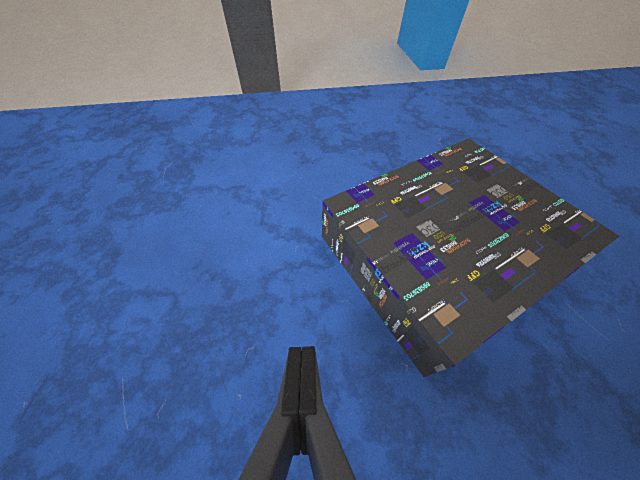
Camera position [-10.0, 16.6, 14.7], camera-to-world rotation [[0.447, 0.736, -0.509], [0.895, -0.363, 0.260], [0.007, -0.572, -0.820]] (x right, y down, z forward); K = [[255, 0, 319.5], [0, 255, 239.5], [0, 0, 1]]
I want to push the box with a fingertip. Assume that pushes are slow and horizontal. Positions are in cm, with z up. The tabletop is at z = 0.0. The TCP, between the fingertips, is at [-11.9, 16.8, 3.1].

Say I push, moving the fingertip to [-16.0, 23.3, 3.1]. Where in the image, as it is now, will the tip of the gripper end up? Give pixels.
[379, 236]

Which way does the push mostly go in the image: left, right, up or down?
up

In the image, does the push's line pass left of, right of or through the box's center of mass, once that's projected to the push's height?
Left of it

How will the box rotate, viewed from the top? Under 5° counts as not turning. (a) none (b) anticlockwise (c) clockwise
c

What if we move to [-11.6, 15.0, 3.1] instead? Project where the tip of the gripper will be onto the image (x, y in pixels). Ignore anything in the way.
[264, 394]

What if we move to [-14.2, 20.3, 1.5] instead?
[343, 296]

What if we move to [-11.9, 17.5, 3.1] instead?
[316, 356]

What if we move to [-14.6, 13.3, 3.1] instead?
[202, 341]

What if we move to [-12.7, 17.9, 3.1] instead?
[317, 333]
